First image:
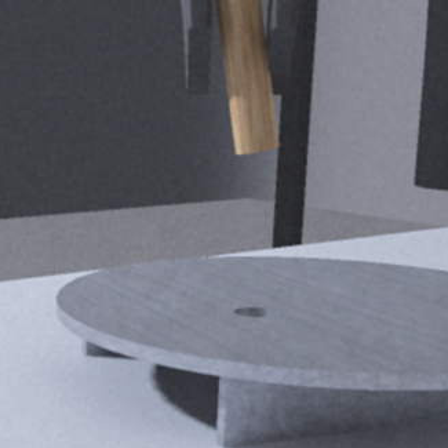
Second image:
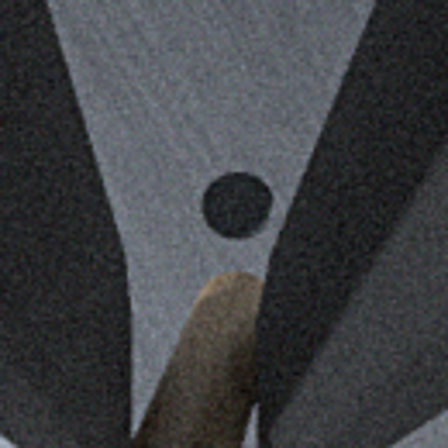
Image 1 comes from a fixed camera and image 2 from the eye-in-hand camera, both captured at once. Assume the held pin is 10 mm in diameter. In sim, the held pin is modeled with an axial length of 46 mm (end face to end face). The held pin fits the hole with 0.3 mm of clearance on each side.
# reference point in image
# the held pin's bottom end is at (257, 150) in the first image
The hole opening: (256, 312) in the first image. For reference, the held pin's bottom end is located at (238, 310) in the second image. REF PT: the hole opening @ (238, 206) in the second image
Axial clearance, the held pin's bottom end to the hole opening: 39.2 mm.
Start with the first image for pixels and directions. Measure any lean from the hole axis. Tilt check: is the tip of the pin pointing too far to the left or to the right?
right

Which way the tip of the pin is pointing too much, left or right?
It points too much to the right.

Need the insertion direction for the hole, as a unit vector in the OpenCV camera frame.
[0.00, 0.97, 0.24]

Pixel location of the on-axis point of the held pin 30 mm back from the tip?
(240, 20)

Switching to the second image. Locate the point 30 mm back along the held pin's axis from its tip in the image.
(195, 424)

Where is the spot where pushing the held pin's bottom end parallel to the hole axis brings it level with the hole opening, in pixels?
(225, 209)

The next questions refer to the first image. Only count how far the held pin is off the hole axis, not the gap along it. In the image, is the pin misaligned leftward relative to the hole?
Yes

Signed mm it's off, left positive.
1.7 mm

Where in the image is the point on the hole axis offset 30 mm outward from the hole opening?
(263, 189)

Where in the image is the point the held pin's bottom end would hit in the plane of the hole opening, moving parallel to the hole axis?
(248, 312)

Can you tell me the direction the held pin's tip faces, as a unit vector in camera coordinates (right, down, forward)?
[0.18, 0.96, 0.20]
